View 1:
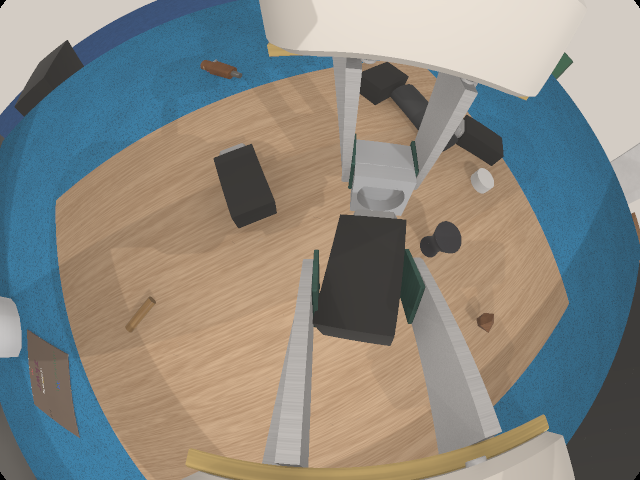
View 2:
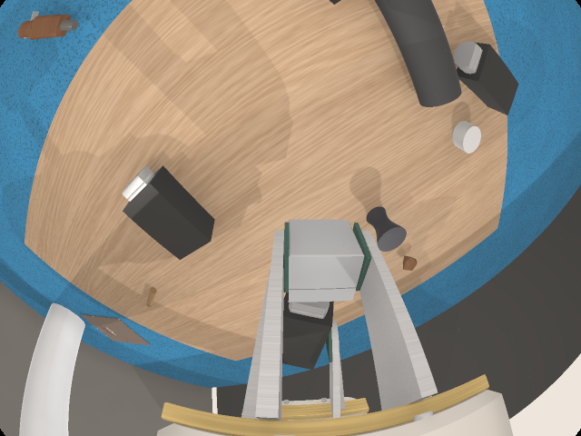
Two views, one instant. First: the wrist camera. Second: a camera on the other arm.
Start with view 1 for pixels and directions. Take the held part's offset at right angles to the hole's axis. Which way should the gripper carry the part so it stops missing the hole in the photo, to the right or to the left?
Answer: It should carry it to the right.
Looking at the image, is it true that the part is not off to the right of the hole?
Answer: Yes
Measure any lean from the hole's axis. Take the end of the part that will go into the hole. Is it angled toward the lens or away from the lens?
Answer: Away from the lens
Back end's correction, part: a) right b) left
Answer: a
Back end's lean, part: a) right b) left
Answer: b
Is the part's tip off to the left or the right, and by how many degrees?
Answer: The right, 6°
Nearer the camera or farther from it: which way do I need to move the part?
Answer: Farther from it.
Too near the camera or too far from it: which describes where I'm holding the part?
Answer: Too near the camera.
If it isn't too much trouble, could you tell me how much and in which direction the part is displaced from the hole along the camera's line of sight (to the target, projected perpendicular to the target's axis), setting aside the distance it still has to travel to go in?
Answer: 1.7 mm toward the camera
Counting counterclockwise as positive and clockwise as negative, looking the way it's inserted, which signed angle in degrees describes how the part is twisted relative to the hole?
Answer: 12°
